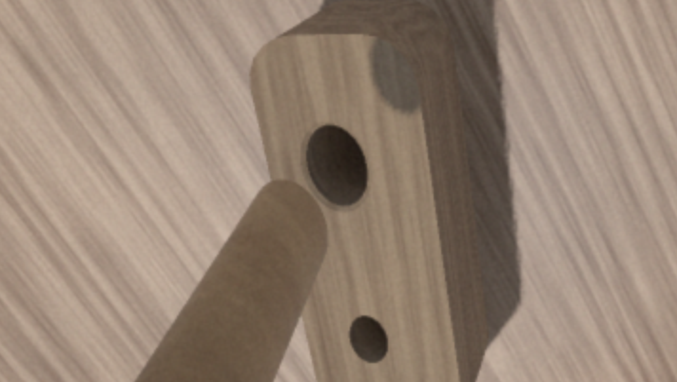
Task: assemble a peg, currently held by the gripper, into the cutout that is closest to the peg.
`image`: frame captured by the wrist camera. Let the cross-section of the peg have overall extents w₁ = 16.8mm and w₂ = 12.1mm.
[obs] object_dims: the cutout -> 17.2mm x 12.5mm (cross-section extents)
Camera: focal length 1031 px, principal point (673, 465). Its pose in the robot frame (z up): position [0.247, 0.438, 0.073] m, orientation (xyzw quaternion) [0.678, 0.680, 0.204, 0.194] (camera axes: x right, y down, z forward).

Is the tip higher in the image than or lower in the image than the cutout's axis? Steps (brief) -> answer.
Tip at (291, 226), cutout at (336, 167)
Gap along the axis ≈ 45.5 mm
Pushed straight in, it lands at (357, 150)
Its miss has a component of 16.9 px up in the image
Scale that way ≈ 4.89 px/mm
Offset = 16.9 / 4.89 = 3.5 mm
Final answer: higher
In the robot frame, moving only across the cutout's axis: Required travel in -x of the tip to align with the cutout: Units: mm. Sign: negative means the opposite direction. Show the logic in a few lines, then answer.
Move right ≈ -5.0 mm, along [-0.01, 1.00, 0.00]
Move down in the image ≈ 3.5 mm, along [1.00, 0.01, 0.00]
x: -5.0 × -0.01 + 3.5 × 1.0 = 3.6 mm
Final answer: -3.6
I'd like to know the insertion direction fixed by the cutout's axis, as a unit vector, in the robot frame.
[0.00, 0.00, -1.00]
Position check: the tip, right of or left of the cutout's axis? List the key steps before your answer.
Tip at (291, 226), cutout at (336, 167)
Gap along the axis ≈ 45.5 mm
Pushed straight in, it lands at (357, 150)
Its miss has a component of 24.1 px right
Scale that way ≈ 4.83 px/mm
Offset = 24.1 / 4.83 = 5.0 mm
Final answer: right
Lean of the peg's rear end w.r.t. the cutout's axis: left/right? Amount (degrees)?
right, 7°
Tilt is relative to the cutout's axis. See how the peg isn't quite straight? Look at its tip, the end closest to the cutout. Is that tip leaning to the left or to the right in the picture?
Left
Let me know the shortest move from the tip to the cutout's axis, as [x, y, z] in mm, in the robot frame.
[3.5, -5.0, 0.0]
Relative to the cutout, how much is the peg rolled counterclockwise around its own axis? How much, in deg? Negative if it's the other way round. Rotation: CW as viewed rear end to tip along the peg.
0
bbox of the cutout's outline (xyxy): [304, 126, 366, 207]
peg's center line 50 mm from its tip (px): (223, 358)
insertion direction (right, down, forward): [-0.01, -0.54, 0.84]
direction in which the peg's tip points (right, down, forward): [-0.13, -0.53, 0.84]
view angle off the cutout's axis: 23°
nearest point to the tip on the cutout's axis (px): (266, 246)
